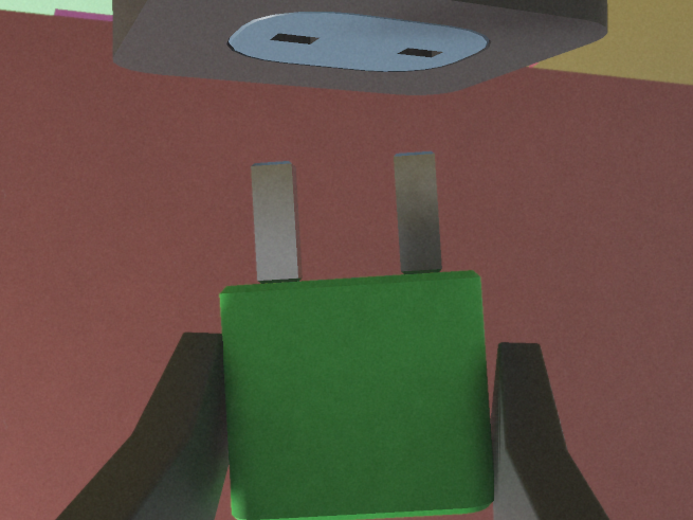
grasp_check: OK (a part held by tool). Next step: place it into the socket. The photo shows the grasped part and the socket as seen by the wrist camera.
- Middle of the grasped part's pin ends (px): [343, 158]
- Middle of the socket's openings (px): [359, 46]
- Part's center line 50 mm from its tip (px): [363, 482]
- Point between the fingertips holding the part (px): [362, 385]
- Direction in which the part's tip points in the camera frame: [-0.06, -1.00, 0.04]
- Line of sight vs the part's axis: 82 degrees
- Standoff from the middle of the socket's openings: 19 mm
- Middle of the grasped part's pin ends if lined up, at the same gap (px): [361, 161]

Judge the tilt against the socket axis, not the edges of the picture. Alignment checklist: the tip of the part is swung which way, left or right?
left

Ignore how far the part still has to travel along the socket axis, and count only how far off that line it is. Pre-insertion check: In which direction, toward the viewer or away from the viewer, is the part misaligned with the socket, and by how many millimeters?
Toward the viewer, 4 mm

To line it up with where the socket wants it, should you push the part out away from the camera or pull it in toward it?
Push out

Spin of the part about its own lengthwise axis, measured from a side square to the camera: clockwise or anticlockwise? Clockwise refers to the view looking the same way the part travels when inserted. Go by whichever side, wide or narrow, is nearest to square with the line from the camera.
Anticlockwise

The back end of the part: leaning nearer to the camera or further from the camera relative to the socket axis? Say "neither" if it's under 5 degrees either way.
neither

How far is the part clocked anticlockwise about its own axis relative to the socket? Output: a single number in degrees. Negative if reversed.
29

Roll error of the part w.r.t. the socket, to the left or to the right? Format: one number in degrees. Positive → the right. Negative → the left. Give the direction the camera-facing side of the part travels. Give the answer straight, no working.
-29
